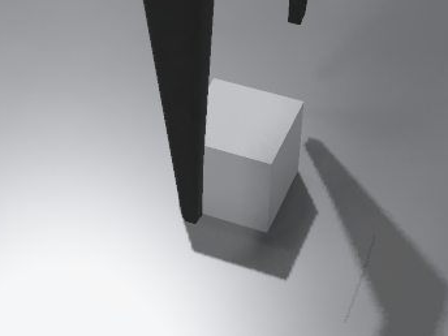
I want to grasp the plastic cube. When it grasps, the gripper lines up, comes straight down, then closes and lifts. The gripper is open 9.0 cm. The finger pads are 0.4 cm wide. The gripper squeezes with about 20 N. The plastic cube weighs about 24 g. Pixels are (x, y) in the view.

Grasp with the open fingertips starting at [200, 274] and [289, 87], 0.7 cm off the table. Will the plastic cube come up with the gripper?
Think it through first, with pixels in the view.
Way in: clear.
The fingers overlap it by 2.3 cm from their tips.
Width at the pads: 2.9 cm
Once gripped, the pads press on it head-on.
Weight: about 24 g
Center of mass: [240, 154], 0.3 cm horizontally from the middle of where it's gripped
The pads can hold that.
Answer: Yes
